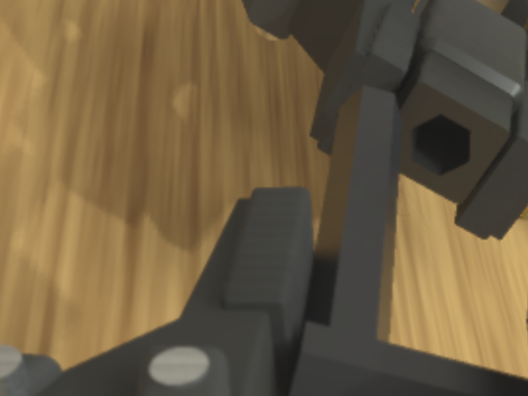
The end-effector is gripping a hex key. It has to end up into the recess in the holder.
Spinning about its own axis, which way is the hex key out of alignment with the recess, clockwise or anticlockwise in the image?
It's out anticlockwise.

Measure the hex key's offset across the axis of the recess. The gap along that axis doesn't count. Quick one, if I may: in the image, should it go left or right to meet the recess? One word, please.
right

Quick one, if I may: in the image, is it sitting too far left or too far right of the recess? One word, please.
left

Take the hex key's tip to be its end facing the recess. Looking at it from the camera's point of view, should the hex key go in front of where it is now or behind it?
behind

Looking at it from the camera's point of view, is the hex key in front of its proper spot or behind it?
front

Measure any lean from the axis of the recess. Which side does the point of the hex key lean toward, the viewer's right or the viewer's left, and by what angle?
The viewer's left, 6°

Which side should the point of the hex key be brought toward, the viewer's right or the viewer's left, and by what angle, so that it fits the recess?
The viewer's right, 6°

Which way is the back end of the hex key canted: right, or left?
It's canted right.
